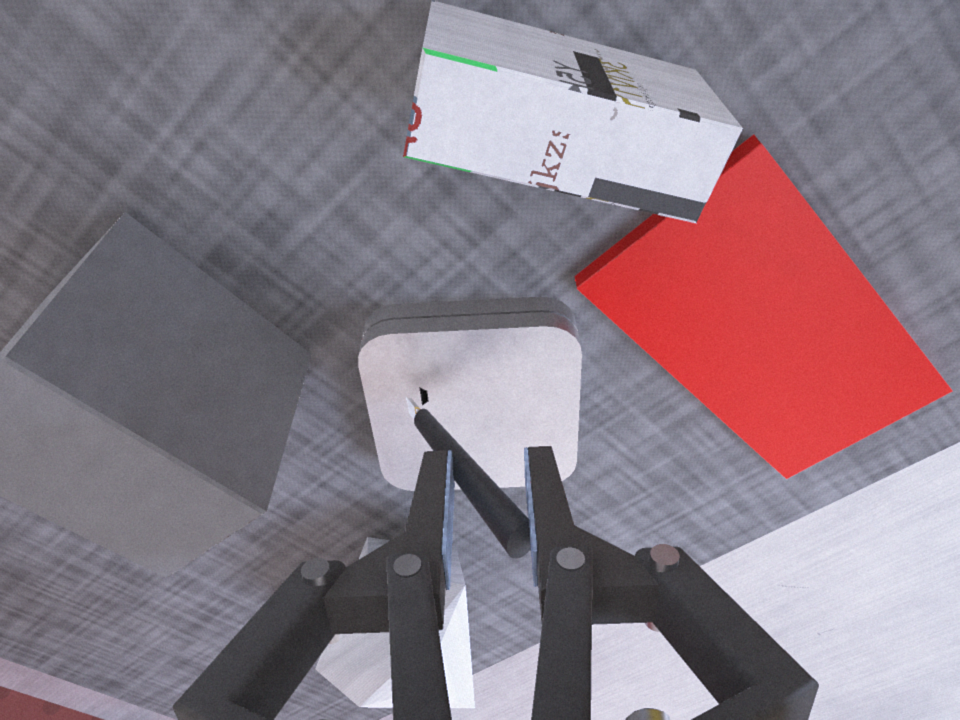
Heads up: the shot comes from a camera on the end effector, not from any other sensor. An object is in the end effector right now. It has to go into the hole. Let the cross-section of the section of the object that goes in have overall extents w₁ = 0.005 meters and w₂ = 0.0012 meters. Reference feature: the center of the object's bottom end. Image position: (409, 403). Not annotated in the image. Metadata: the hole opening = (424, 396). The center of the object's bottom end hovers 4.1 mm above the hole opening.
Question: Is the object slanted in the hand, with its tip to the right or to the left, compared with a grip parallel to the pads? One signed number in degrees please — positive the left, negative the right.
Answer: 31
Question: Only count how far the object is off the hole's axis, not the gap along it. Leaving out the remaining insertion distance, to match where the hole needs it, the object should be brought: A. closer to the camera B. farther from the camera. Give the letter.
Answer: B
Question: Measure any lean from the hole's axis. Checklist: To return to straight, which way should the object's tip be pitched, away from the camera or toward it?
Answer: The tip should be pitched 7° toward the camera.
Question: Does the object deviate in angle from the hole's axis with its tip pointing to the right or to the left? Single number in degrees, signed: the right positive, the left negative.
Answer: -30
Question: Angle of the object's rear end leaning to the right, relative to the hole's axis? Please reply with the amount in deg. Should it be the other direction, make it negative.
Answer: 30
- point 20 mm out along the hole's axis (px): (419, 458)
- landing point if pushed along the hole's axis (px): (410, 392)
